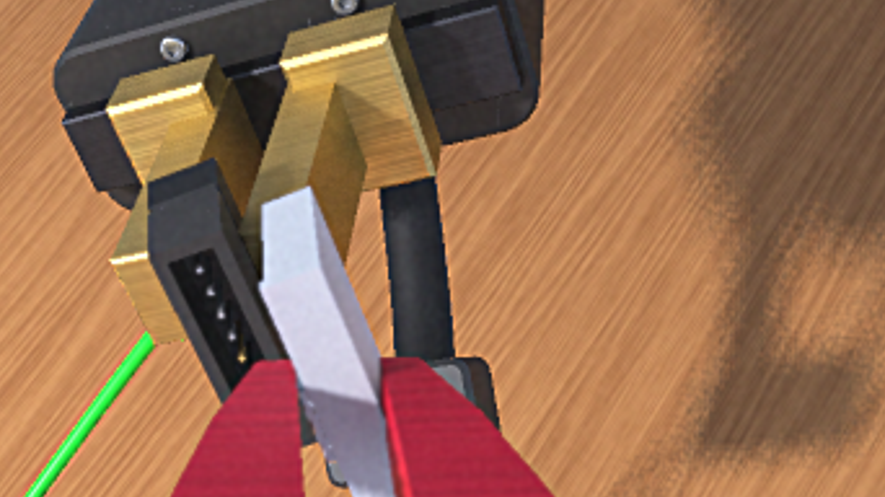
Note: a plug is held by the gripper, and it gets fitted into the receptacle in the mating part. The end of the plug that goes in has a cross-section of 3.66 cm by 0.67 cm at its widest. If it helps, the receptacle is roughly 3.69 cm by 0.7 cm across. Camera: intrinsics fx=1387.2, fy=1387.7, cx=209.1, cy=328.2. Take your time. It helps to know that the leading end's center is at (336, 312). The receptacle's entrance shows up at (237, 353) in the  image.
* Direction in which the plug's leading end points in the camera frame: [0.02, -0.44, 0.90]
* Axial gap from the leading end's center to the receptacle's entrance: 10.7 mm
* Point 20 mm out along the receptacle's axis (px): (245, 438)
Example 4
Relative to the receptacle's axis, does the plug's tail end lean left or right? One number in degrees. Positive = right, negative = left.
-2
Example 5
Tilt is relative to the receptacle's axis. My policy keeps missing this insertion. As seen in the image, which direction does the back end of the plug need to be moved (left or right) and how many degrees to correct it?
Right, 2 degrees
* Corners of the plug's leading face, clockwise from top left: (262, 204), (310, 185), (404, 412), (360, 428)
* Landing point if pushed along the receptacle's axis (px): (327, 270)
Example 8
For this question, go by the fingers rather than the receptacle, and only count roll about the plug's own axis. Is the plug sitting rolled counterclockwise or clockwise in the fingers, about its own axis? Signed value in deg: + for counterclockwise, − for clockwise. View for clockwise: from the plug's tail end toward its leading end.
21
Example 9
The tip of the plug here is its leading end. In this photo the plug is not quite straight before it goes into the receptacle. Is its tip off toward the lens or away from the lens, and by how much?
Away from the lens, 8°
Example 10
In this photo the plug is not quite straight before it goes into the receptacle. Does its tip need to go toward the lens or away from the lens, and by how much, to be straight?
Toward the lens, 8°
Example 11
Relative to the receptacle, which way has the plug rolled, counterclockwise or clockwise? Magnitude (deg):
Counterclockwise, 1°
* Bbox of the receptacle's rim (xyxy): [166, 246, 302, 450]
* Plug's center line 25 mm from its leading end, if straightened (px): (359, 426)
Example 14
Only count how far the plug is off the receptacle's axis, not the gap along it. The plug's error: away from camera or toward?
Toward the camera.
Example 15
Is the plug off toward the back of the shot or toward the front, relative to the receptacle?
Toward the front
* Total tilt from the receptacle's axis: 9°
